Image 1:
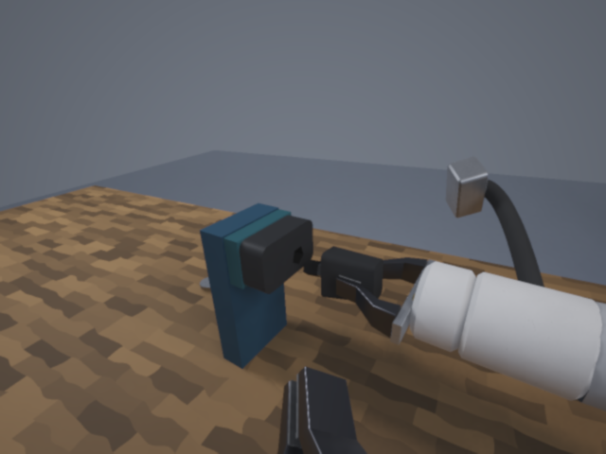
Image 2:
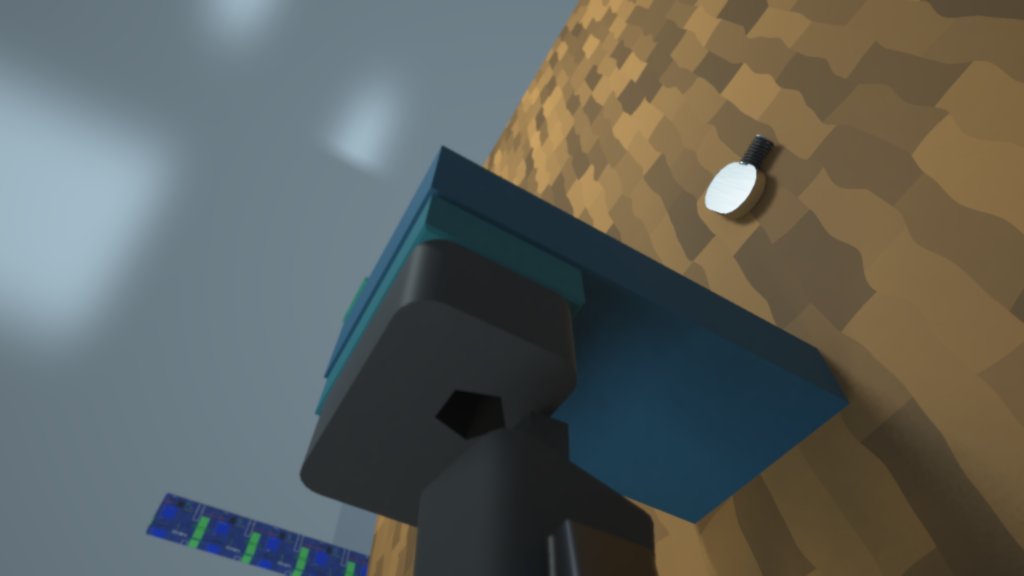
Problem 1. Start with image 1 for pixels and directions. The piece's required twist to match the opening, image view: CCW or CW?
CCW
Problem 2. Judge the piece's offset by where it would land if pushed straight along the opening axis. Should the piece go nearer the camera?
Yes
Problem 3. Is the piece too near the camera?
No
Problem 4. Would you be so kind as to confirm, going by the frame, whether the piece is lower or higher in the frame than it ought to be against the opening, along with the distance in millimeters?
Lower, 7 mm
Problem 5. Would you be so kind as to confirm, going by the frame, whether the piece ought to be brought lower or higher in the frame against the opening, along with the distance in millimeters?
Higher, 7 mm
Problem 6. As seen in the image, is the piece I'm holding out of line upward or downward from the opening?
downward
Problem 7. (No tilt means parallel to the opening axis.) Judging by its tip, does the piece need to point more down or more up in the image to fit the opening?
up
